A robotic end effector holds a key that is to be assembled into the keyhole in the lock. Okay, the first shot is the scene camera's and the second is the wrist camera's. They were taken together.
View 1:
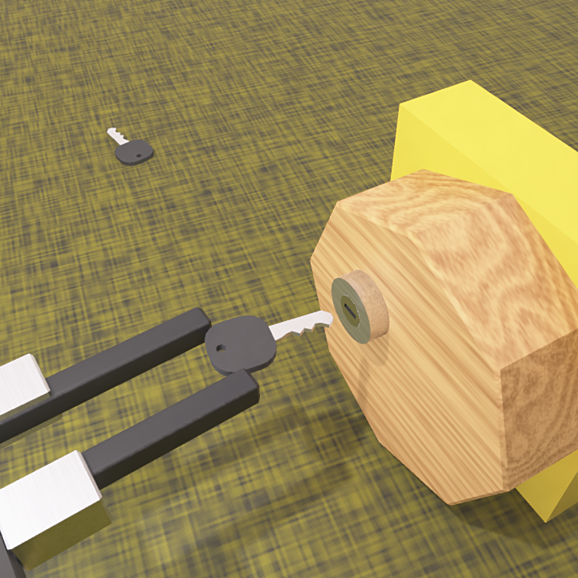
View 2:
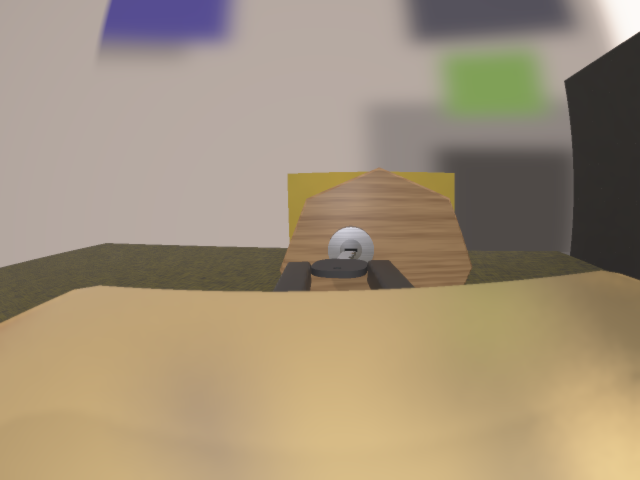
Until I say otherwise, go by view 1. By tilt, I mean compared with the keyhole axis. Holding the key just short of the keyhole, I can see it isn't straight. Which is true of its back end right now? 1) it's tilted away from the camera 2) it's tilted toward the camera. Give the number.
1
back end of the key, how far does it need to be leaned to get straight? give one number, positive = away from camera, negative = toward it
-4°
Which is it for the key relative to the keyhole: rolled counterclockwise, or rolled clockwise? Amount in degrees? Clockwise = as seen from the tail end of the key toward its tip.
0 degrees
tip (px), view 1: (331, 317)
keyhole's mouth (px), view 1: (350, 311)
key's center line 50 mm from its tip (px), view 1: (215, 352)
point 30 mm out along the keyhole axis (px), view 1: (287, 339)
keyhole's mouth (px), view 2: (351, 250)
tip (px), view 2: (349, 252)
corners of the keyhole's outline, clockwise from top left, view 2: (344, 248), (357, 248), (357, 252), (344, 252)
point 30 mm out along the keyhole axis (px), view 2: (352, 260)
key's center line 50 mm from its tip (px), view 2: (336, 273)
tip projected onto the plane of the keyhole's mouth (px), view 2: (349, 250)
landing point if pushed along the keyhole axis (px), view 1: (348, 309)
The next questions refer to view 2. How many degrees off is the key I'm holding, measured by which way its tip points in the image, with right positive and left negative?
8°
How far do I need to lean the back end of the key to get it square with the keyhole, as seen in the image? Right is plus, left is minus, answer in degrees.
8°
